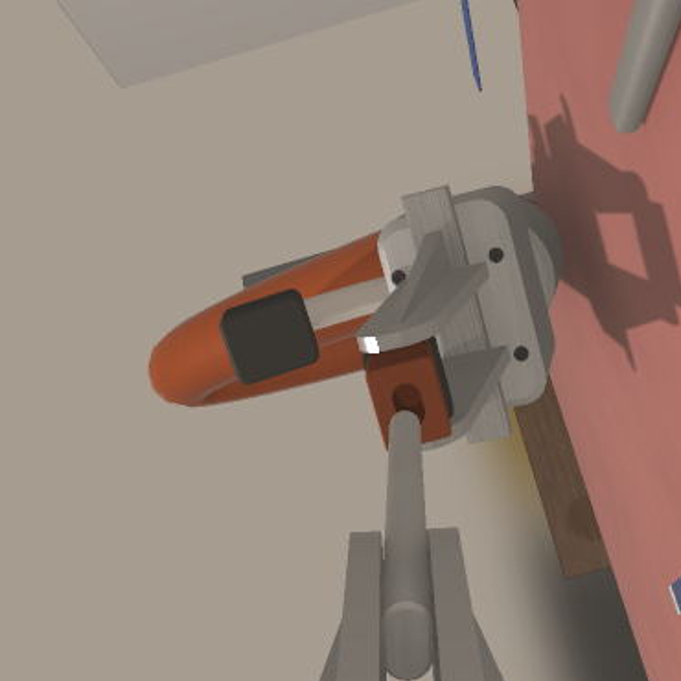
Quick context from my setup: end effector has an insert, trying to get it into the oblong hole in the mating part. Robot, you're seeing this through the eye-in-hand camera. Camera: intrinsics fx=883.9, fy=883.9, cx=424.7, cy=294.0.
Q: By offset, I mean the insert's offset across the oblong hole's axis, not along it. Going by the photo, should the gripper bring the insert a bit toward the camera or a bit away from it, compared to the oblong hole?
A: A bit away from the camera, 2.4 mm.
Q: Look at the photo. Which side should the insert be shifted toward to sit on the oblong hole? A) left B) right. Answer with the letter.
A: B
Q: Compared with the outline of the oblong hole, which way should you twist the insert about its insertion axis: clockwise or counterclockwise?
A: Twist it counterclockwise.
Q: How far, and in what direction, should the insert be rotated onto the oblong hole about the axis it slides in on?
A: 13 degrees counterclockwise
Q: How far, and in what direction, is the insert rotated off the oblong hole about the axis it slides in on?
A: 13 degrees clockwise
